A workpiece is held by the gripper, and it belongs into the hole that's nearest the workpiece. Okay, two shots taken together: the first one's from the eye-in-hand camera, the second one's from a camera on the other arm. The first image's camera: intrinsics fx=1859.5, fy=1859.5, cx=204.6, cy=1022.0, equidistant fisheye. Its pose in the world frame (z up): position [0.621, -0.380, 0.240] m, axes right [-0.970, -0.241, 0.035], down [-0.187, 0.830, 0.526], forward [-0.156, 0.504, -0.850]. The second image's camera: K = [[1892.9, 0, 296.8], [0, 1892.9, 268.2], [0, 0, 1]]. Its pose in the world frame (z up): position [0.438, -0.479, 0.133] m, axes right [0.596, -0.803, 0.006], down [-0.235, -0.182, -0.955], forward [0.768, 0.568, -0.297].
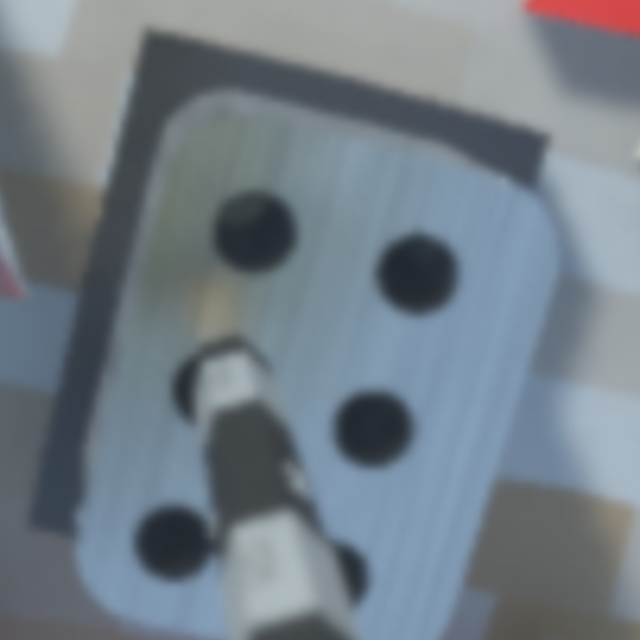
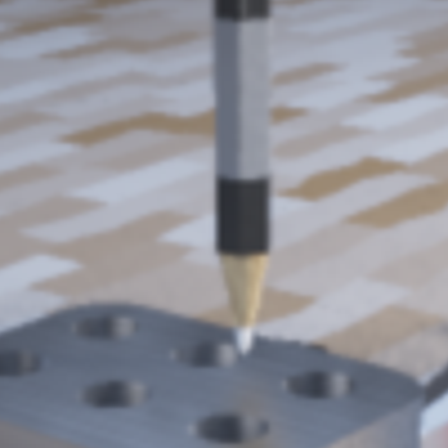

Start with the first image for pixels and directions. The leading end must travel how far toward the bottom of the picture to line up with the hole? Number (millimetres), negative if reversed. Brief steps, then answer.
Leading end at (223, 343), hole at (213, 390)
Gap along the axis ≈ 1.5 mm
Pushed straight in, it lands at (222, 340)
Its miss has a component of 49.7 px toward the top of the picture
Scale that way ≈ 9.69 px/mm
Offset = 49.7 / 9.69 = 5.1 mm
So: 5.1
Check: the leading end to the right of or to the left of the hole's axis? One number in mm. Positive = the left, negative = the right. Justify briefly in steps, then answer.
Leading end at (223, 343), hole at (213, 390)
Gap along the axis ≈ 1.5 mm
Pushed straight in, it lands at (222, 340)
Its miss has a component of 9.0 px to the right
Scale that way ≈ 10.09 px/mm
Offset = 9.0 / 10.09 = 0.9 mm
So: -0.9
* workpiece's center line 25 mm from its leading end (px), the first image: (236, 397)
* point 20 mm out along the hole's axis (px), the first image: (222, 437)
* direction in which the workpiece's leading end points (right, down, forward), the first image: [-0.04, -0.53, 0.85]
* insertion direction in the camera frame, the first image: [-0.04, -0.53, 0.85]
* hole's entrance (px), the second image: (207, 355)
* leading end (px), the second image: (243, 351)
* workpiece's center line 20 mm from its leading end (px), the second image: (243, 188)
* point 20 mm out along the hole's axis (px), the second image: (206, 194)
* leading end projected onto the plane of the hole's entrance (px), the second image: (243, 363)
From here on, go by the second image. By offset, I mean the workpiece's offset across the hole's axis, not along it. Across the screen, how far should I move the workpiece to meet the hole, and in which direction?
4.3 mm to the left
